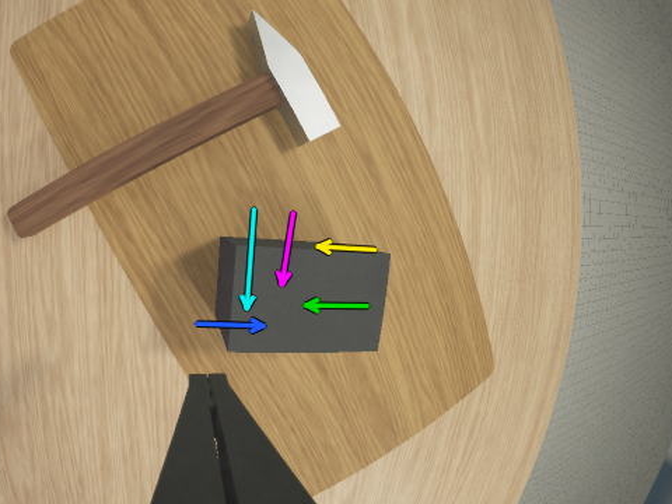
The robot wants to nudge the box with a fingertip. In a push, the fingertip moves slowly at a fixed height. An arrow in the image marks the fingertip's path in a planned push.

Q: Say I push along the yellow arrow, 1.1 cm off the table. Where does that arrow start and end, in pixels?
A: From (374, 249) to (318, 246)

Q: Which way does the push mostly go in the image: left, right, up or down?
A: left

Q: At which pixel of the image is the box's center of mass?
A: (293, 289)

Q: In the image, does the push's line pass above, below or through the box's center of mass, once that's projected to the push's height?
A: Above it

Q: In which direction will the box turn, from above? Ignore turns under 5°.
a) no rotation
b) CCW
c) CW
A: b
